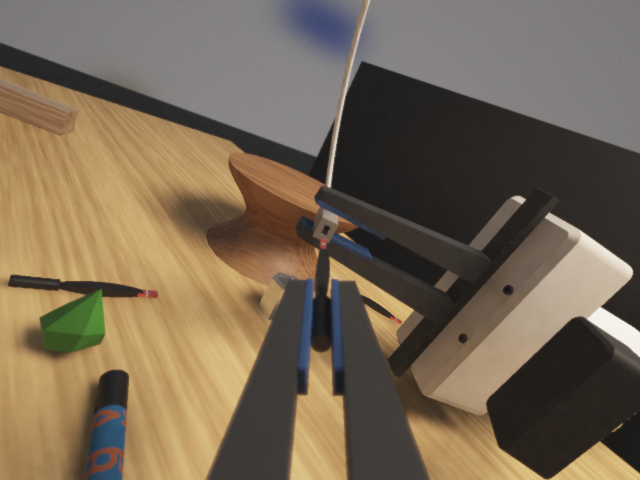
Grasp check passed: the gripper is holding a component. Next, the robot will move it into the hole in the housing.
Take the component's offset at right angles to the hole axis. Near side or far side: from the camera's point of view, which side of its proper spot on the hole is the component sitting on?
Far side
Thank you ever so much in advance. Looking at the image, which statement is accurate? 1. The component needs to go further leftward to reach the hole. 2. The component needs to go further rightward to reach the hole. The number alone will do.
2
